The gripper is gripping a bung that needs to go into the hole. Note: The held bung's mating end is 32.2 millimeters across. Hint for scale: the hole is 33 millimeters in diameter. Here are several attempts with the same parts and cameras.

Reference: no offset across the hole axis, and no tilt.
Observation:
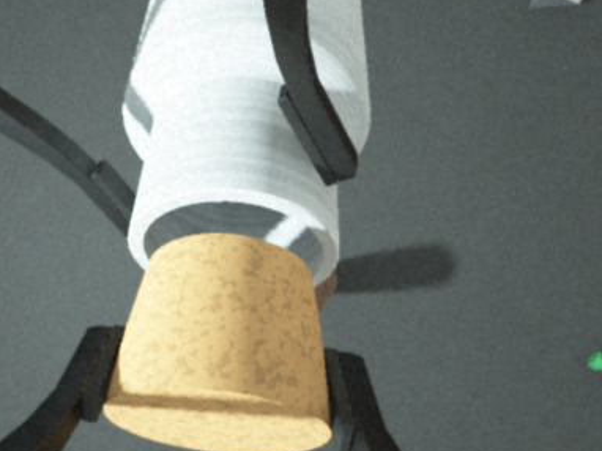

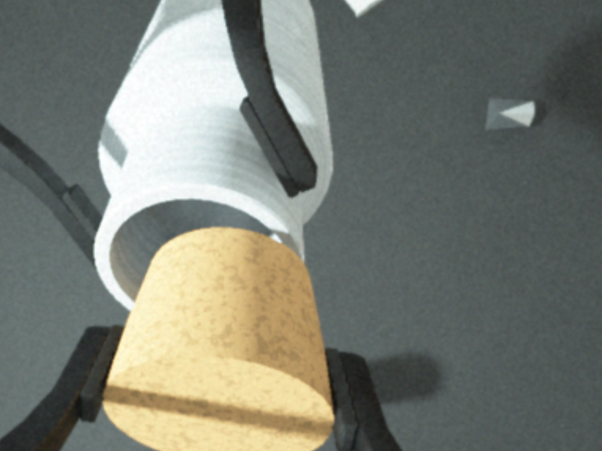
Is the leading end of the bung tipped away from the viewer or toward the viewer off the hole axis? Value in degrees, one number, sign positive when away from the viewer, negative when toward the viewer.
-5
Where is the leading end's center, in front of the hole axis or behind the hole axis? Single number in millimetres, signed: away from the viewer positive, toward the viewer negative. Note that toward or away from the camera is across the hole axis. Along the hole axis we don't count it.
1.2
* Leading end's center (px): (229, 284)
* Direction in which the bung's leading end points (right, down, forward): [0.11, -0.71, 0.70]

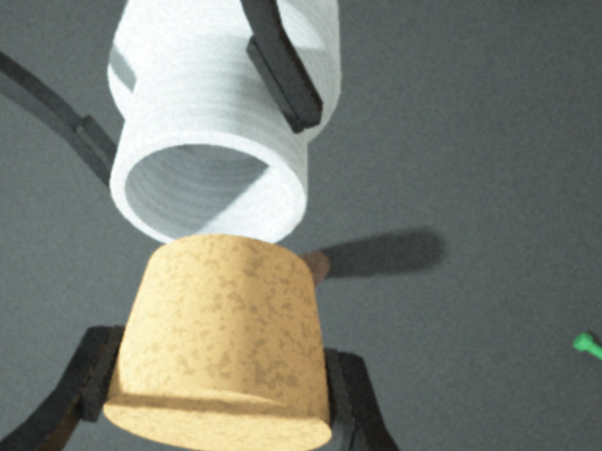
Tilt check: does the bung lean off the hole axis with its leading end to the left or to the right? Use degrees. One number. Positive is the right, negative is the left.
0
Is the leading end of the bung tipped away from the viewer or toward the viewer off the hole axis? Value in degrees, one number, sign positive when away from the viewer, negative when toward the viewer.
0
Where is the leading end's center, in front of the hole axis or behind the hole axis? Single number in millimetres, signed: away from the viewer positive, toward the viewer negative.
0.0
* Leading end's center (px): (229, 279)
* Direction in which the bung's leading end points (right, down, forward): [0.11, -0.82, 0.56]

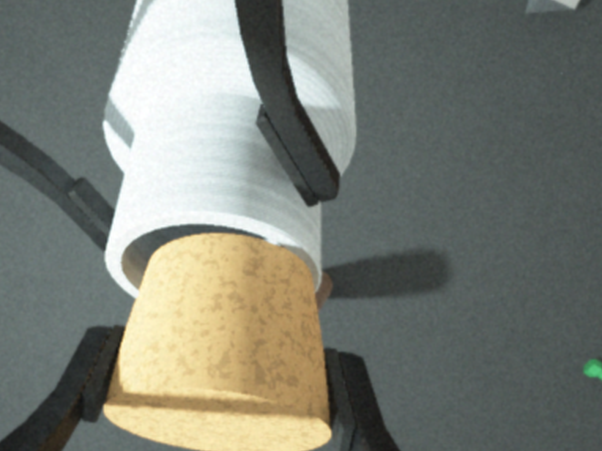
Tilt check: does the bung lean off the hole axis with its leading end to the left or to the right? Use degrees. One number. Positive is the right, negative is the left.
0
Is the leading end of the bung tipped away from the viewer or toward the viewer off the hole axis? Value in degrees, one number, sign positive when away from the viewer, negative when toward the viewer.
0
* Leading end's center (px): (229, 279)
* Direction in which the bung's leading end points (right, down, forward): [0.11, -0.82, 0.56]

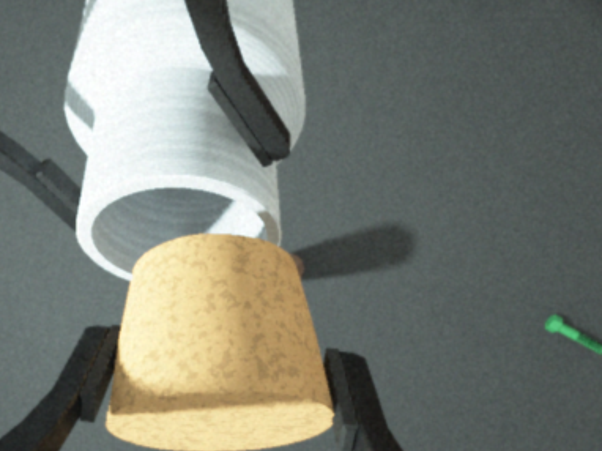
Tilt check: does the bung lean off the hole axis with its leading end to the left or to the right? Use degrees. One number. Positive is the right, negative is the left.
-2
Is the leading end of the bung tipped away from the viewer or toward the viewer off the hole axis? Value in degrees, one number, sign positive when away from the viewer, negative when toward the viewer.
0
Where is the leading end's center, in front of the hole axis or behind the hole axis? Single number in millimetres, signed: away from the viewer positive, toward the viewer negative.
-1.0
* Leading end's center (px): (214, 278)
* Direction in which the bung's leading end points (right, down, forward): [-0.02, -0.83, 0.56]

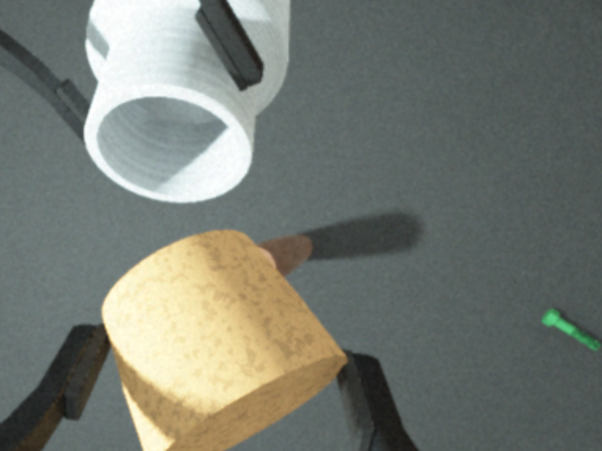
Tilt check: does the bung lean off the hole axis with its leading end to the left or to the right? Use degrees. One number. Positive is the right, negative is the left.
-33
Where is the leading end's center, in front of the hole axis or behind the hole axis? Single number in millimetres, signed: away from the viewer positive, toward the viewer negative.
-8.8
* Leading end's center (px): (180, 283)
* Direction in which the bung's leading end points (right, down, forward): [-0.45, -0.75, 0.48]

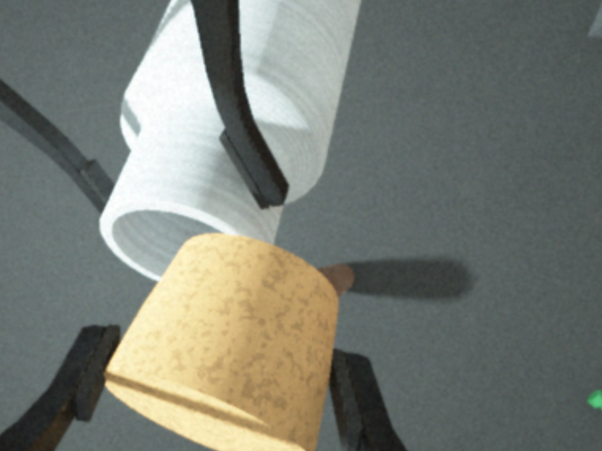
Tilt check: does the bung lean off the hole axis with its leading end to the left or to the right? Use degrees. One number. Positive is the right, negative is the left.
5
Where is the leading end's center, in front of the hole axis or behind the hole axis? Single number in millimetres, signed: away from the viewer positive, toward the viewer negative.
-21.1
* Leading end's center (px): (256, 283)
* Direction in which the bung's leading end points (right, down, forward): [0.37, -0.79, 0.49]

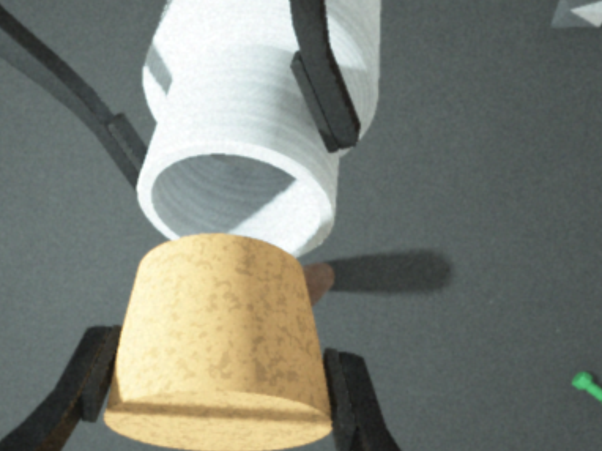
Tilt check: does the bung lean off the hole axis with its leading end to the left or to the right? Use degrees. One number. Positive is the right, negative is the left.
-9
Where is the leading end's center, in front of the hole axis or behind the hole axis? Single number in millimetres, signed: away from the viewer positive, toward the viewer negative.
-0.2
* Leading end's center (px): (220, 278)
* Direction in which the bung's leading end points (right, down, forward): [0.04, -0.83, 0.56]
